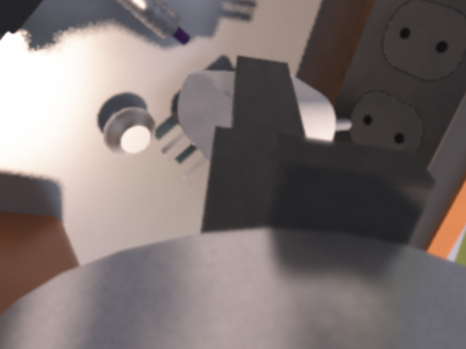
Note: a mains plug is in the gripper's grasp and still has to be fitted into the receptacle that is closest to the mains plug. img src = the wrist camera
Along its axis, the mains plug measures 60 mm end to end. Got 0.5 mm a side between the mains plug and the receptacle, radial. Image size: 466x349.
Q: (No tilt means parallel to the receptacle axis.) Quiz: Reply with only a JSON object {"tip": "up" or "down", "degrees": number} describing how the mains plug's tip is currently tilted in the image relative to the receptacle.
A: {"tip": "up", "degrees": 2.9}
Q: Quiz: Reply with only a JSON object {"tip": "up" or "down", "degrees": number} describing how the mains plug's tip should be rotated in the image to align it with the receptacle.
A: {"tip": "down", "degrees": 2.9}
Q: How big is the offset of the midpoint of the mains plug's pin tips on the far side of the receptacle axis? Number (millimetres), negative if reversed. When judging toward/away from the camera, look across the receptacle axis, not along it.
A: -3
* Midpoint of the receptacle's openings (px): (382, 128)
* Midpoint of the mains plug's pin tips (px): (330, 112)
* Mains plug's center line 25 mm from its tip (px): (286, 114)
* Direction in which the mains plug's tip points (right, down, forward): [0.78, -0.04, 0.63]
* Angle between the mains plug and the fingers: 54.9°
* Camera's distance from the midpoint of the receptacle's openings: 21.1 cm
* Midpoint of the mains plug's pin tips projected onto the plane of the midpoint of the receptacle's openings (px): (388, 114)
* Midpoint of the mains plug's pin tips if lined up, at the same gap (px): (324, 129)
